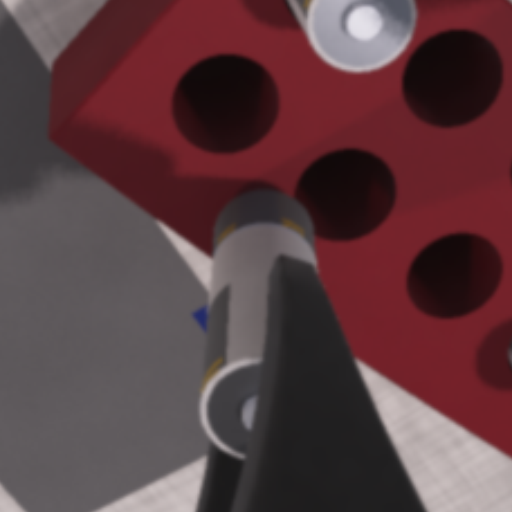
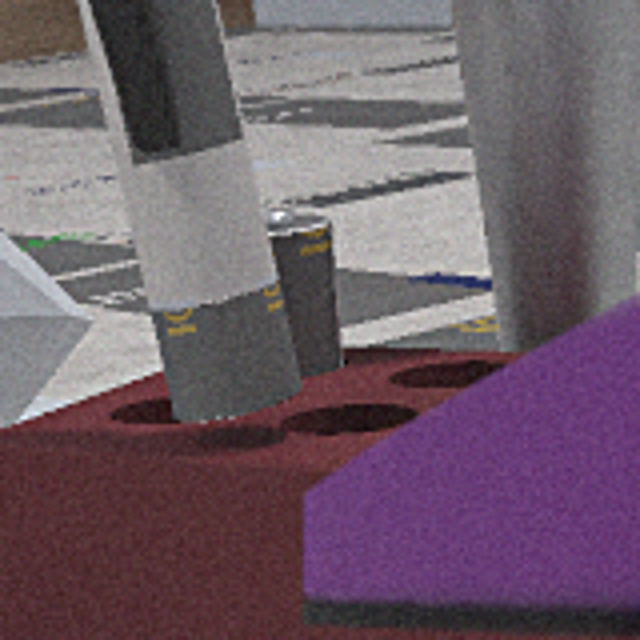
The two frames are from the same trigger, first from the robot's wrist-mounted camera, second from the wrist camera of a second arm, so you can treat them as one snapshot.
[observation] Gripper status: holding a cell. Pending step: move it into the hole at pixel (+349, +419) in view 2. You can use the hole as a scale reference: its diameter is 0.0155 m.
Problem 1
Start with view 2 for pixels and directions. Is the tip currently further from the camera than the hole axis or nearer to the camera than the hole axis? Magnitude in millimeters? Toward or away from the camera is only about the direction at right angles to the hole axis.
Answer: nearer, 5.3 mm

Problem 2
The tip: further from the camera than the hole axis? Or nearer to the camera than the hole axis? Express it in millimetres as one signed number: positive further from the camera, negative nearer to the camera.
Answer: -5.3

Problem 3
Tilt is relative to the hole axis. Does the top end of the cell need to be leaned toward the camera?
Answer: Yes
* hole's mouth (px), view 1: [345, 195]
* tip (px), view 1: [263, 233]
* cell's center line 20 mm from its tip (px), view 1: [264, 293]
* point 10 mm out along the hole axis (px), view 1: [359, 225]
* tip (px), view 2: [239, 405]
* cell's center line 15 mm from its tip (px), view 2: [208, 272]
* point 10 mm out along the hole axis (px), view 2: [343, 330]
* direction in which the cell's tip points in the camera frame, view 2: [0.23, 0.95, 0.19]
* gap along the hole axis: 3.7 mm
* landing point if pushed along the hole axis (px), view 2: [241, 438]
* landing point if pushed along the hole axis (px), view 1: [260, 222]
